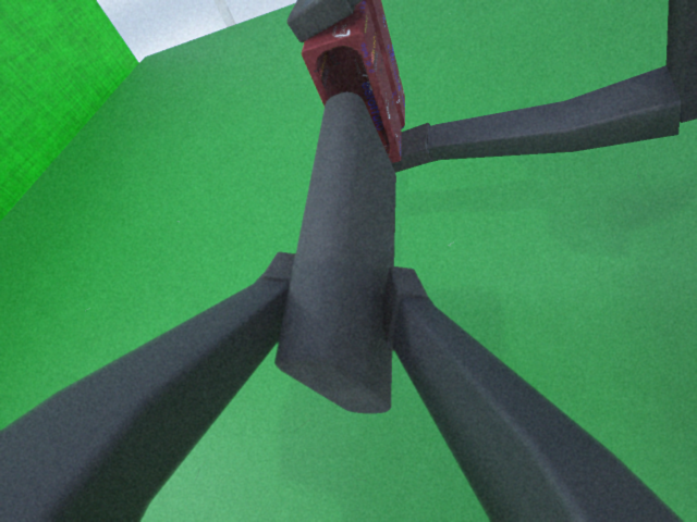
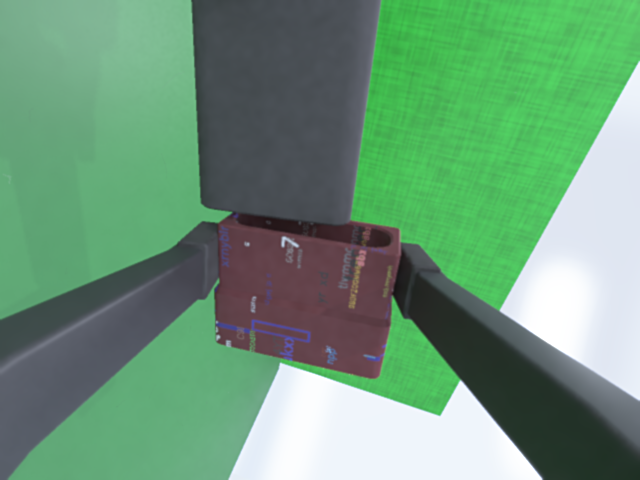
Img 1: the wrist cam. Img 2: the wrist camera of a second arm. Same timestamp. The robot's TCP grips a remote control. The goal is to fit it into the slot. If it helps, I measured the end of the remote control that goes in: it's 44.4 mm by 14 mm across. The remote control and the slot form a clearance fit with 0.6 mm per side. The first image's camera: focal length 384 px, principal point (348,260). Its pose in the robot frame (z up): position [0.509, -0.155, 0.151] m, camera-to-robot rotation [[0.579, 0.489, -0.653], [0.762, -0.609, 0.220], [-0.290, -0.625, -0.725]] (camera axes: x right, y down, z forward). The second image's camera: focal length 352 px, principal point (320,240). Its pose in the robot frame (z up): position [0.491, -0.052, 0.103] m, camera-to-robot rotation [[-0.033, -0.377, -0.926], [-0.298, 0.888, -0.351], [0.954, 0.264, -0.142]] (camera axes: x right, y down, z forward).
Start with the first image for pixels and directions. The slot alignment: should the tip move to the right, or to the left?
Left
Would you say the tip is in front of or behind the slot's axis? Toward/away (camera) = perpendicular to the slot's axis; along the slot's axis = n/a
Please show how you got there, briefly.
The first image: tip at (363,144), slot at (356,113)
The second image: tip at (276,210), slot at (312,225)
Let g be the gap along the axis, d the offset away from the first image's camera, and s the offset to the right in the first image
s ≈ 3.6 mm
In the first image it looks 10.5 mm out along the axis: 0.58 g + 0.82 d - 0.02 s = 10.5
In the second image it looks 3.5 mm out along the axis: 0.93 g + 0.21 d - 0.31 s = 3.5
Solving: g = 2.4 mm, d = 11.2 mm
Final answer: Behind
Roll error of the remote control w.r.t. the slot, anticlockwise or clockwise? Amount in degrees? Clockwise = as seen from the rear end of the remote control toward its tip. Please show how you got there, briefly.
Across its tip, its midline runs from (348,149) to (379,139)
Matched to the slot, that would run from (347,148) to (379,141)
So it's rolled about 5° anticlockwise
Final answer: 5° anticlockwise
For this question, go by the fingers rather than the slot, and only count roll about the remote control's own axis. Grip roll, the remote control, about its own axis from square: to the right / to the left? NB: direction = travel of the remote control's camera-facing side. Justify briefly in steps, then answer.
Across its tip, its midline runs from (348,149) to (379,139)
Square in the fingers, that would run from (346,142) to (380,147)
So it's rolled about 30° to the left
Final answer: Left
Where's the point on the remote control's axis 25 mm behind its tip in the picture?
(358,194)
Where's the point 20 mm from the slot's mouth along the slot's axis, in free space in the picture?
(352,151)
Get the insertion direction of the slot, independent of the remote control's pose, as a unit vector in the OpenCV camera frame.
[0.08, -0.83, 0.55]
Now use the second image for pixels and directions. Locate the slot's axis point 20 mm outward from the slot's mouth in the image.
(319,156)
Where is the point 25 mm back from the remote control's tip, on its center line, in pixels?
(280,122)
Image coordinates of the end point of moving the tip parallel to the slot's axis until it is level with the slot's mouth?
(275,218)
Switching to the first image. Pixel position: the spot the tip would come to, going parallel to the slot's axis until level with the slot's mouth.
(363,140)
